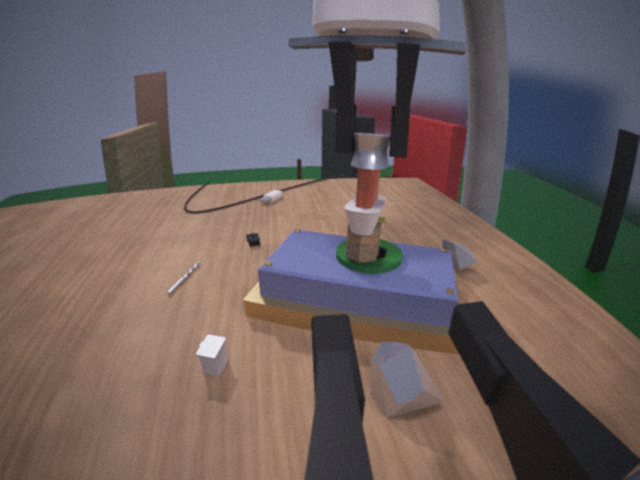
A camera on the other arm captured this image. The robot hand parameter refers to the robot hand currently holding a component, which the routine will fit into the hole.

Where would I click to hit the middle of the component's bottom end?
[361, 255]
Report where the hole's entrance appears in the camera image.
[369, 251]
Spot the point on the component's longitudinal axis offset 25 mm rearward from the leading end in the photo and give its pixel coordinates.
[365, 220]
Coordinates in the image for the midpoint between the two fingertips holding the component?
[371, 154]
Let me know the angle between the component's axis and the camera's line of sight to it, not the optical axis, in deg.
67
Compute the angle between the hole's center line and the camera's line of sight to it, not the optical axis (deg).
64
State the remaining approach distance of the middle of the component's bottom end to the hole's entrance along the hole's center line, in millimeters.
1.1 mm
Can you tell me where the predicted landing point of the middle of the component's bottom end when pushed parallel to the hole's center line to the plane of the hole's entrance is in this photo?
[361, 257]
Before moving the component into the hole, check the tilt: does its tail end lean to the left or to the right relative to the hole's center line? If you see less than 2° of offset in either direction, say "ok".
ok
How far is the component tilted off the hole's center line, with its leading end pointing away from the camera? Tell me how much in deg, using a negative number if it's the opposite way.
-5
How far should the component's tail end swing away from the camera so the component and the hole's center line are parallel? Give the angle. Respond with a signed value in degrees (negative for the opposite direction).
-5
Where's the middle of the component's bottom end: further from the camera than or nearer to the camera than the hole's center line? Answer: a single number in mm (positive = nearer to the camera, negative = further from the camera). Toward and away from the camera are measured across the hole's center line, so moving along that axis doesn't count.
10.3
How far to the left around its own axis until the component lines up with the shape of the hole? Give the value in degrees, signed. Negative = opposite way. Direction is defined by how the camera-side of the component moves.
-1
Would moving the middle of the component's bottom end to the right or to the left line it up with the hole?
right
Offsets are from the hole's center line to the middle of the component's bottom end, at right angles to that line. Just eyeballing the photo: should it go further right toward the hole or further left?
It should go further right.
